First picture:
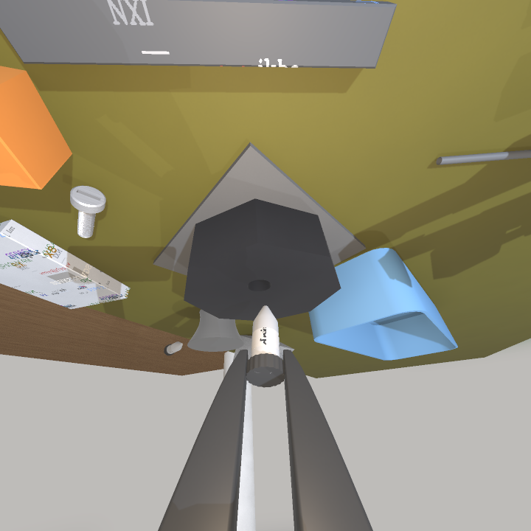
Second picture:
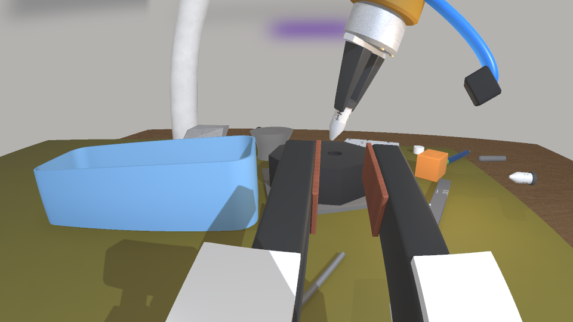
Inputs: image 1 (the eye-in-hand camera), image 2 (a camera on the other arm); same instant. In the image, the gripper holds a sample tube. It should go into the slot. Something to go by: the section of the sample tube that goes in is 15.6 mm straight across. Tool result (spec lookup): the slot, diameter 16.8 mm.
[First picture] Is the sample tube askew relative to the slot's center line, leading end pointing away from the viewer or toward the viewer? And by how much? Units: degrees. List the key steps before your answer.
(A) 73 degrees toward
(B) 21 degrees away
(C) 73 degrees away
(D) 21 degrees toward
If it were straight, the sample tube would be seen about 67° from end-on
It's seen about 46° from end-on
Its rear end leans 67 - 46 = 21° toward the viewer, so its leading end points away from the viewer
Answer: B

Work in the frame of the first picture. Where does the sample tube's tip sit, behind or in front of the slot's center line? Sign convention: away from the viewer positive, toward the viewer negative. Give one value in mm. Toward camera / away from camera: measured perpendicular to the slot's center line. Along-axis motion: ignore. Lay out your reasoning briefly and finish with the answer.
The first picture: leading end at (265, 307), slot at (259, 285)
The second picture: leading end at (331, 139), slot at (334, 153)
Let g be the gap along the axis, d the offset away from the first picture's camera, and s the offset to the right in the first picture
s ≈ 3.3 mm
In the first picture it looks 14.9 mm out along the axis: 0.88 g + 0.48 d - 0.01 s = 14.9
In the second picture it looks -4.2 mm across the axis (right is positive): -0.9 d - 0.44 s = -4.2
Solving: g = 15.3 mm, d = 3.1 mm
Answer: 3.1

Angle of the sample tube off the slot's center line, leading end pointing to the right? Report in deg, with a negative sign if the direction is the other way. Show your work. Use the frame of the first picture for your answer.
Leading end at (265, 307)
30 mm back along its center line: (265, 346)
If it were straight, that would be at (268, 354)
The difference has a component of 3.0 px to the left
At about 1.74 px/mm, that's 3.0 / 1.74 = 1.7 mm
Its rear end leans asin(1.7 / 30) = 3° that way, so its leading end points to the right
Answer: 3

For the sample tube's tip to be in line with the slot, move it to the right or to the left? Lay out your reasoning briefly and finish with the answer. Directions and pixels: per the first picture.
Leading end at (265, 307), slot at (259, 285)
Gap along the axis ≈ 15.3 mm
Pushed straight in, it lands at (264, 287)
Its miss has a component of 4.6 px to the right
Scale that way ≈ 1.41 px/mm
Offset = 4.6 / 1.41 = 3.3 mm
Answer: left
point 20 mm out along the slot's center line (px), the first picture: (260, 312)
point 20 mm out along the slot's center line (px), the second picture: (335, 135)
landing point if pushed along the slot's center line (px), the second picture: (330, 153)
